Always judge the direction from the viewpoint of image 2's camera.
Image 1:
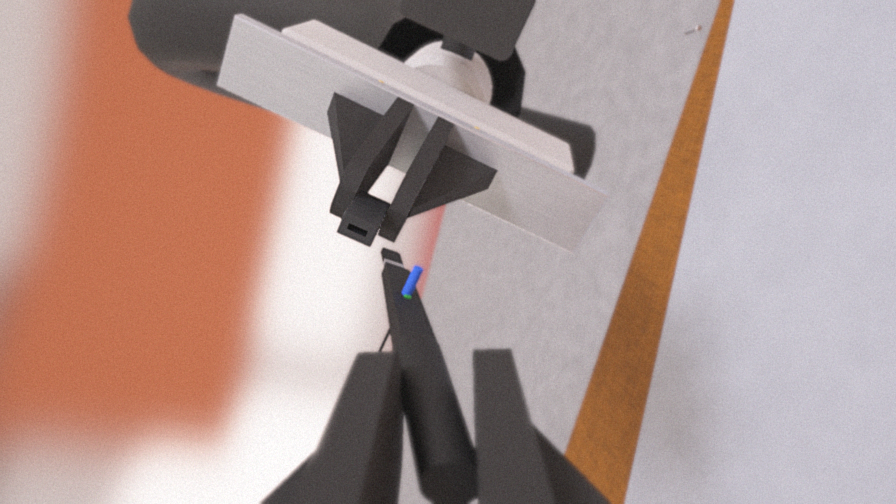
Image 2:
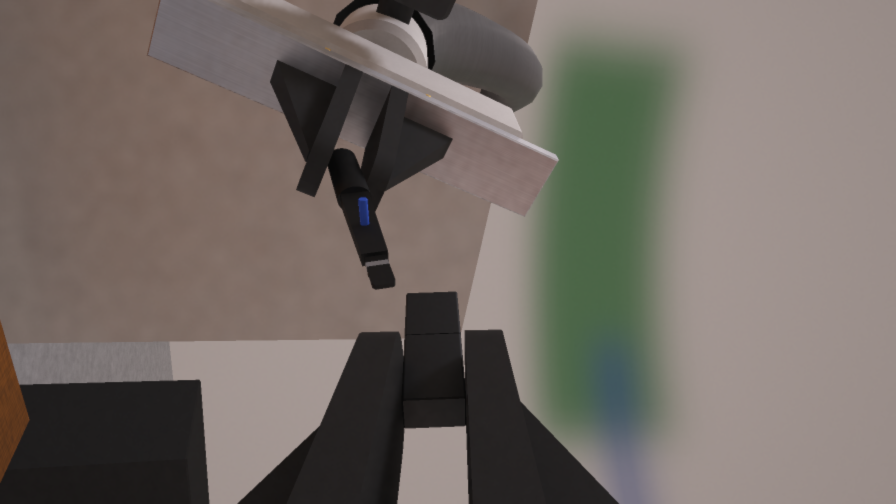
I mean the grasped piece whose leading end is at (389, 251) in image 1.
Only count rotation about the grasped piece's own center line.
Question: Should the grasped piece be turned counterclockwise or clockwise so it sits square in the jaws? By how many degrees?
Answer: clockwise, 27 deg

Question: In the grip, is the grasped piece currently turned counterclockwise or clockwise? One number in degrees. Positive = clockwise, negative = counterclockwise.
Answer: -27
